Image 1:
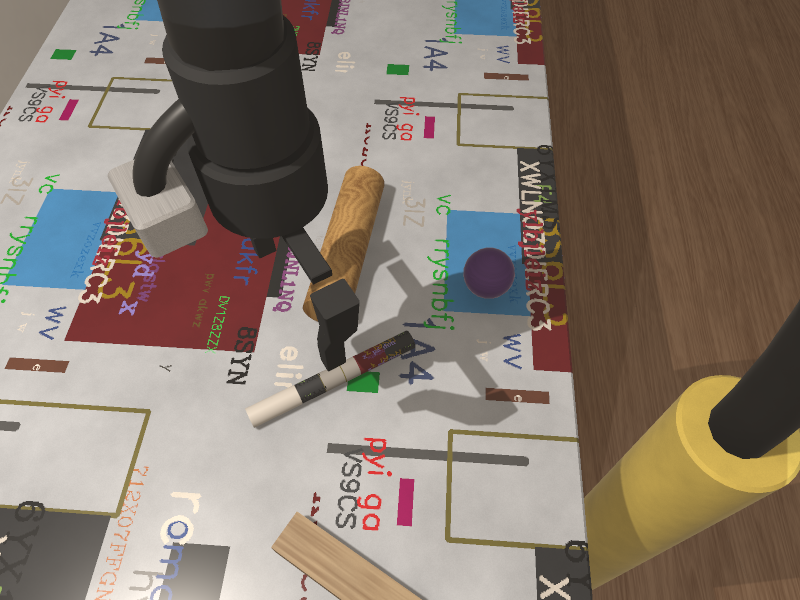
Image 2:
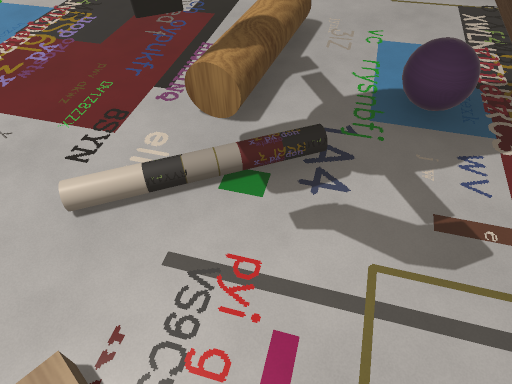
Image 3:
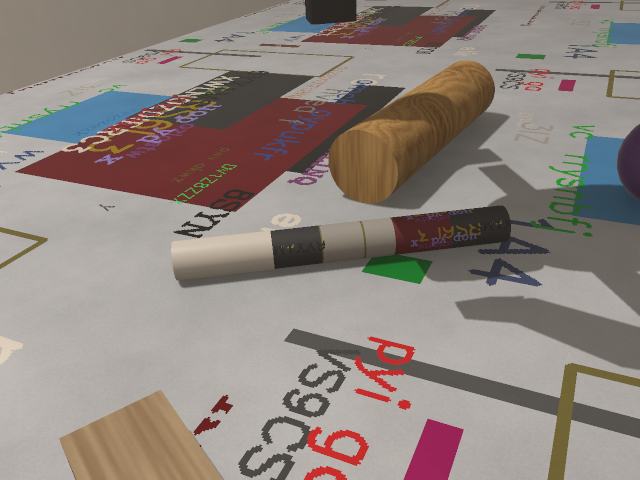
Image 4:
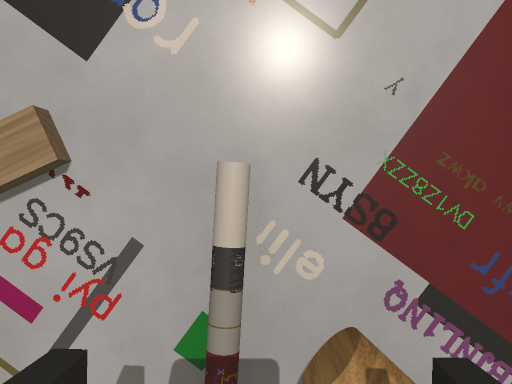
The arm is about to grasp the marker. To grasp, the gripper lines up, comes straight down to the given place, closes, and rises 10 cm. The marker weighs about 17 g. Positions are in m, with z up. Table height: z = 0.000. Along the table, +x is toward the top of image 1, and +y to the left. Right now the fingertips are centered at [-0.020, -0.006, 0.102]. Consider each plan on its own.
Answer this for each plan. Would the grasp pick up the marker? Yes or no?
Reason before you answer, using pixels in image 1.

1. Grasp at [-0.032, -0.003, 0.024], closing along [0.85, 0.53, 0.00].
Open fingertips: [280, 326] and [335, 419]
Their height above the table: 0.024 m
Way in: clear.
Between the pads: nothing. They close 0.008 m short of it.
Answer: No

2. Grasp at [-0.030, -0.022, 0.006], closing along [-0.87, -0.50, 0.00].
Open fingertips: [308, 335] and [361, 427]
Their height above the table: 0.006 m
Way in: clear.
The fingers overlap it by 0.010 m from their tips.
Width at the pads: 0.015 m
Once gripped, the pads press on it head-on.
Weight: about 17 g
Center of mass: [332, 377], 0.000 m horizontally from the middle of where it's gripped
The pads can hold that.
Answer: Yes

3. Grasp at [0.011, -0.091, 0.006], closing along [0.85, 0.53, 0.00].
Open fingertips: [391, 293] and [452, 376]
Their height above the table: 0.006 m
Way in: clear.
Between the pads: nothing. They close 0.004 m to the side of it.
Answer: No

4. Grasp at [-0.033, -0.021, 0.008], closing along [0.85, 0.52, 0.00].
Open fingertips: [306, 337] and [361, 429]
Their height above the table: 0.008 m
Way in: clear.
The fingers overlap it by 0.008 m from their tips.
Width at the pads: 0.015 m
Once gripped, the pads press on it head-on.
Weight: about 17 g
Center of mass: [332, 377], 0.001 m horizontally from the middle of where it's gripped
The pads can hold that.
Answer: Yes

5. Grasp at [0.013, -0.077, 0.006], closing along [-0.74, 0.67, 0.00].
Open fingertips: [365, 368] and [440, 295]
Their height above the table: 0.006 m
Way in: a finger hits the marker at [359, 359].
Answer: No

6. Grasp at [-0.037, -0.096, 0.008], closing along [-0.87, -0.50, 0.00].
Open fingertips: [399, 340] and [460, 434]
Their height above the table: 0.008 m
Way in: a finger hits the marker at [392, 339].
Answer: No
